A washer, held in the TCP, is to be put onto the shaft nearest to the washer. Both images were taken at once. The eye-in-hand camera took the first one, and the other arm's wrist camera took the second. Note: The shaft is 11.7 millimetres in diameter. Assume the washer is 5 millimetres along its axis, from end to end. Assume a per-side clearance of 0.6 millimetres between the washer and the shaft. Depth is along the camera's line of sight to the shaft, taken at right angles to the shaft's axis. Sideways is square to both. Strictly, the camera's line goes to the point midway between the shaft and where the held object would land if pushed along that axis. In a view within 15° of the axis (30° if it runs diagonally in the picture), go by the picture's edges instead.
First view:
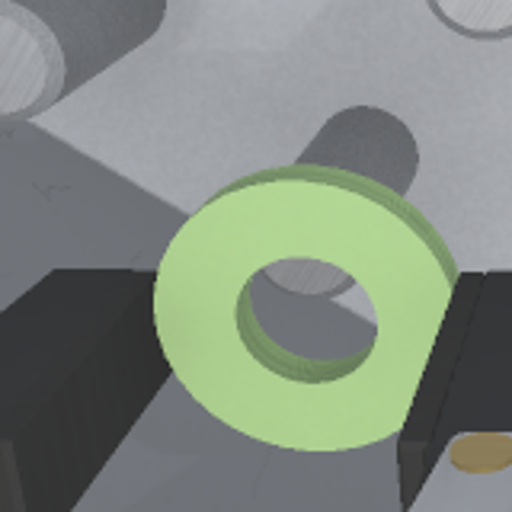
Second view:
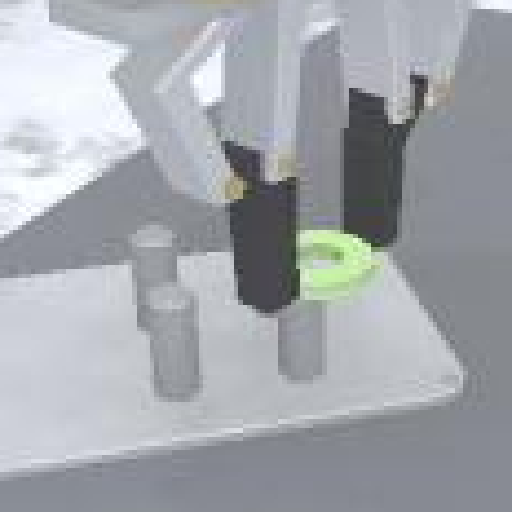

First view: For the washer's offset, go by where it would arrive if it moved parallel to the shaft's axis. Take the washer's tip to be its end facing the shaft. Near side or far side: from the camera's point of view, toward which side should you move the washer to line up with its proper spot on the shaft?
Near side
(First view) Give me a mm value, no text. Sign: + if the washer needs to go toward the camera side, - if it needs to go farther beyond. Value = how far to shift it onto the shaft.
3.0
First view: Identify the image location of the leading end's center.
(318, 300)
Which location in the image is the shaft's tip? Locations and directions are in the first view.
(305, 250)
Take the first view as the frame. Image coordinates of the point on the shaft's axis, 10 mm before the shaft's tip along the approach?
(276, 294)
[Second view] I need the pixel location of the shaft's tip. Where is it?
(300, 275)
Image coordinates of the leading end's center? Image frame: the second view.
(317, 272)
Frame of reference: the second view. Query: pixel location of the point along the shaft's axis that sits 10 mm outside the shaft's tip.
(299, 239)
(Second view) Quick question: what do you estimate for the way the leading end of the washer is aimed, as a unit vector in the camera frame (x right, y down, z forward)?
[-0.02, 0.88, 0.47]
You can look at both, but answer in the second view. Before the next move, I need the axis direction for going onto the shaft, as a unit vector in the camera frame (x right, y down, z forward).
[-0.02, 0.88, 0.47]
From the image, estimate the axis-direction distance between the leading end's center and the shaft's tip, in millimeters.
1.9
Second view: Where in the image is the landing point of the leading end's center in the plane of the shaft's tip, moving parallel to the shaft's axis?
(317, 279)
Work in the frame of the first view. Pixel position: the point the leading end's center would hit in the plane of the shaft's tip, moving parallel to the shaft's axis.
(323, 291)
